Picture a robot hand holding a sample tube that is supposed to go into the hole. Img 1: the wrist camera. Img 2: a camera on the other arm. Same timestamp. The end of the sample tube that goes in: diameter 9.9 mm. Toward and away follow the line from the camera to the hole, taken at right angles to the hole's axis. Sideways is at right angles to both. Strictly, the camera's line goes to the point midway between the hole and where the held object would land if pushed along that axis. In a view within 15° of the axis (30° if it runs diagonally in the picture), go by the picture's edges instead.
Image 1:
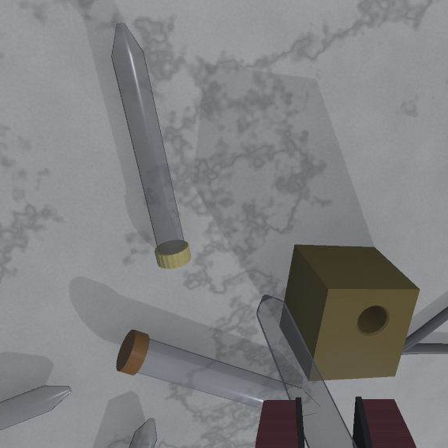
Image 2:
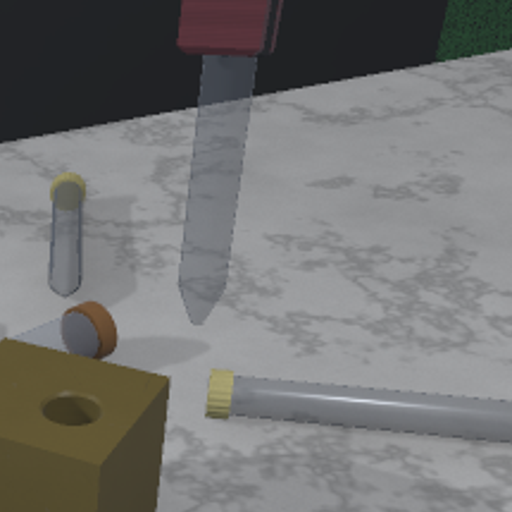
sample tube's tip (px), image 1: x=265, y=297
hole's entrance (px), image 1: x=373, y=320
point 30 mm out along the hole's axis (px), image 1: x=414, y=371
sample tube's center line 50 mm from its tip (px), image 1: x=310, y=398
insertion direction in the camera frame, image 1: [-0.28, -0.39, 0.87]
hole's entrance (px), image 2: x=72, y=408
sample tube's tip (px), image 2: x=196, y=323
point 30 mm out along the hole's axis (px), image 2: x=79, y=271
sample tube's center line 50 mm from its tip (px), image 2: x=226, y=92
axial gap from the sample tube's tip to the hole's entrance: 1.2 mm
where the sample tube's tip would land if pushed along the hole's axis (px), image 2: x=196, y=328
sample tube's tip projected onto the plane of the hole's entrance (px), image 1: x=264, y=295
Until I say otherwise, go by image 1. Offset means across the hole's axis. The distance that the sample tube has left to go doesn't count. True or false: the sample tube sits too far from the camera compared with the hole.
False
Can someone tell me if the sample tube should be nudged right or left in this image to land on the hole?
It should be nudged right.
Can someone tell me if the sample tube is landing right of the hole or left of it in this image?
It's landing left of it.
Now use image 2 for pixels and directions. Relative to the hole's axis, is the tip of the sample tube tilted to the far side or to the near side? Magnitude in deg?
near side, 3°
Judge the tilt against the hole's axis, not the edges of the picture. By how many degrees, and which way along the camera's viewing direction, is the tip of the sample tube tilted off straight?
3° toward the camera
